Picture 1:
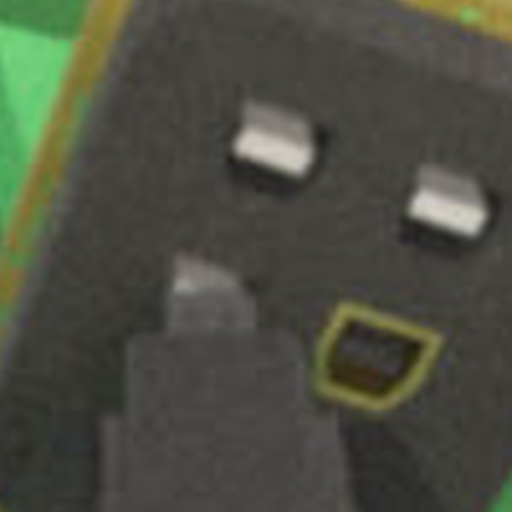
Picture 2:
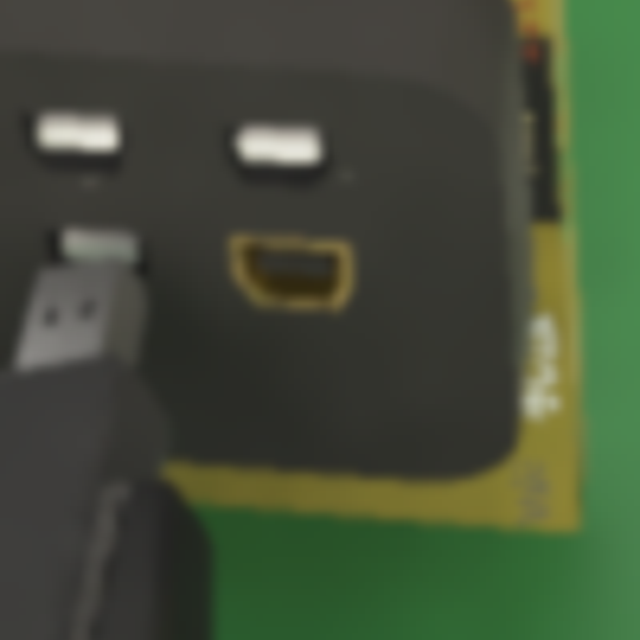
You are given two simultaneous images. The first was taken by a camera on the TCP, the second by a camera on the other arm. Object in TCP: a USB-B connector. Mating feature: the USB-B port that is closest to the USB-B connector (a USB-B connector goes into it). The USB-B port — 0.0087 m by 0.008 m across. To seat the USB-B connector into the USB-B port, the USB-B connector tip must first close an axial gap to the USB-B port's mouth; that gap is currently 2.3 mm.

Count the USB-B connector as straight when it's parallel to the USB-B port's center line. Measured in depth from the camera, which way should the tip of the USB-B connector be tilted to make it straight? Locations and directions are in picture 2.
Toward the camera

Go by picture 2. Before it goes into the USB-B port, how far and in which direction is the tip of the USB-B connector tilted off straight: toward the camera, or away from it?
4° away from the camera

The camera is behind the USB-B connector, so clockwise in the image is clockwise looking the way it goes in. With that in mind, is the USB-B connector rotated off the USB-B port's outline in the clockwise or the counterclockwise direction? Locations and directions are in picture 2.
It's rotated off in the counterclockwise direction.

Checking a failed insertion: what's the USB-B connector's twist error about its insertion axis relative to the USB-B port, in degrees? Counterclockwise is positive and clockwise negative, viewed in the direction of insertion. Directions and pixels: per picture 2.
21°
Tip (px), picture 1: (207, 324)
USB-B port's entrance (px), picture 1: (204, 304)
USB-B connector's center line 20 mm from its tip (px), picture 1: (216, 430)
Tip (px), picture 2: (100, 287)
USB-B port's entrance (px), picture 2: (98, 259)
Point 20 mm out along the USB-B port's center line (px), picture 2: (55, 463)
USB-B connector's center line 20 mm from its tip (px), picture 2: (55, 481)
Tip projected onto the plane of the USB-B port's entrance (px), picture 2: (105, 264)
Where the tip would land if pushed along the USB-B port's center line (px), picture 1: (207, 311)
